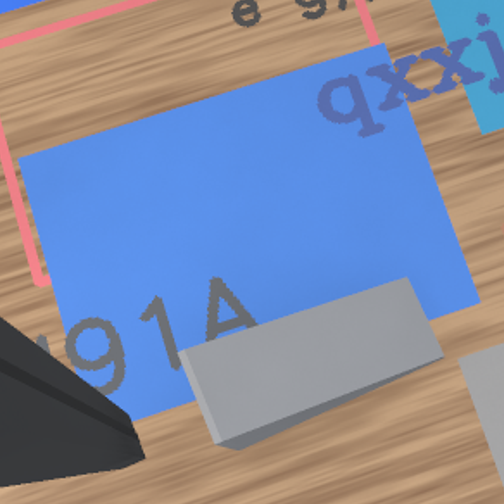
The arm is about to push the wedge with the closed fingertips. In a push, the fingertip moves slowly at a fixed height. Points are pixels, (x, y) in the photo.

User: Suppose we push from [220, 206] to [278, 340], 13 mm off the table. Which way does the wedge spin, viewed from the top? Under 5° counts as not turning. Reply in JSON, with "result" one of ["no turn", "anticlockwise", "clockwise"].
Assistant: {"result": "no turn"}
